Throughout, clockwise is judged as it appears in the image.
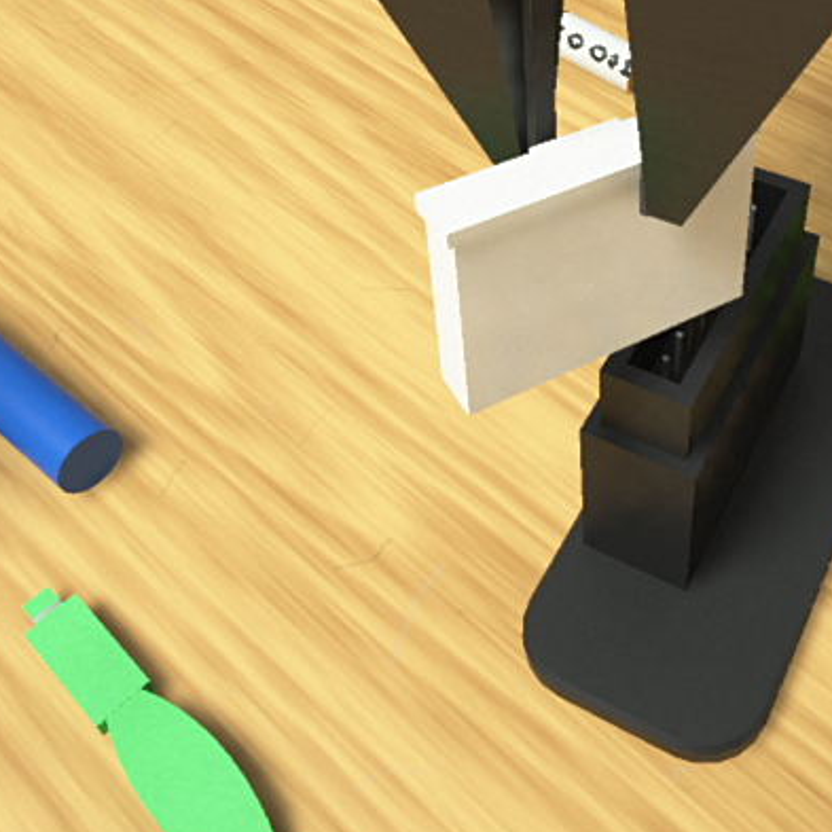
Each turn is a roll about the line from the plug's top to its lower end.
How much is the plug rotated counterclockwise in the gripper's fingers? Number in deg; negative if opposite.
-31
